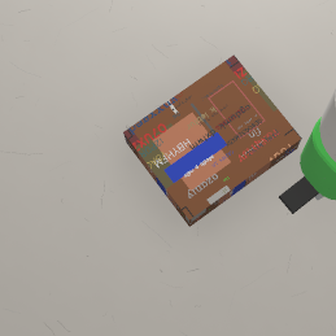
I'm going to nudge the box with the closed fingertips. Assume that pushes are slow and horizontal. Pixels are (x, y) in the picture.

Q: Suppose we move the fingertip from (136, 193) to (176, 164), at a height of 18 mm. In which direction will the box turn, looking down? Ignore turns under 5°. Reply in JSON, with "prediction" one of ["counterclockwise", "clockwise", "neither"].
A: {"prediction": "neither"}
